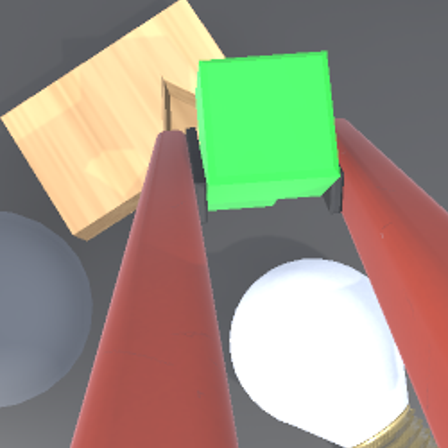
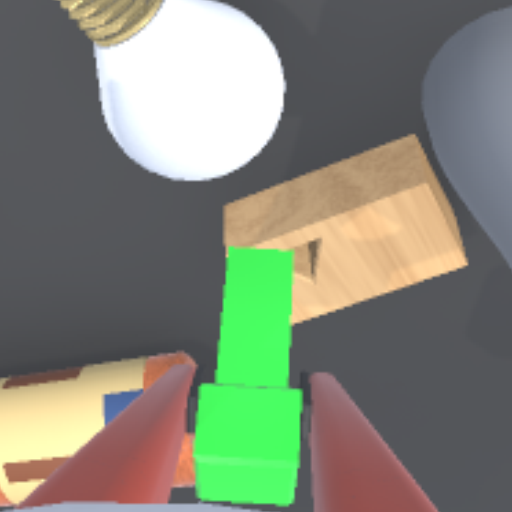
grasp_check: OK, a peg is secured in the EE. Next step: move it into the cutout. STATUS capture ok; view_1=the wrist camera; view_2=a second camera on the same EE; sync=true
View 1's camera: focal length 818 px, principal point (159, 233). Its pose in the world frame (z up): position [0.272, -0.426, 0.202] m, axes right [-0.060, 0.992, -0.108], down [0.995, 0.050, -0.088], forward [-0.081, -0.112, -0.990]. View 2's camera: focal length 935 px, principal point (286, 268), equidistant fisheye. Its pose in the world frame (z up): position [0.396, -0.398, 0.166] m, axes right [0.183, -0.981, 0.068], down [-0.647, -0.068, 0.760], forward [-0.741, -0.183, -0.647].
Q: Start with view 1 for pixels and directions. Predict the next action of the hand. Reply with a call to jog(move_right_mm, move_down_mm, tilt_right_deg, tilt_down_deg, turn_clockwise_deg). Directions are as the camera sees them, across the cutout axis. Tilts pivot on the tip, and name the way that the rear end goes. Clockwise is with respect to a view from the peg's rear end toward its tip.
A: jog(-12.2, -21.3, -6, 3, -28)
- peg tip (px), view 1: (237, 189)
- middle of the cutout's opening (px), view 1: (184, 110)
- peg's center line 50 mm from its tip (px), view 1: (267, 120)
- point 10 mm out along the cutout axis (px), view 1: (180, 99)
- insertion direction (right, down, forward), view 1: [0.11, 0.09, 0.99]
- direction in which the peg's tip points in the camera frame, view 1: [0.01, 0.15, 0.99]
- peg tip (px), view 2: (260, 260)
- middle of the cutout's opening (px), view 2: (297, 261)
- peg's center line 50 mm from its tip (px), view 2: (245, 473)
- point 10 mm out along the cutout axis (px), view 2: (300, 293)
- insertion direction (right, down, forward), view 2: [-0.07, -0.76, 0.65]
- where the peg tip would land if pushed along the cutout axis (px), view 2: (256, 198)
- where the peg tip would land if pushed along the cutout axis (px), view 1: (238, 201)
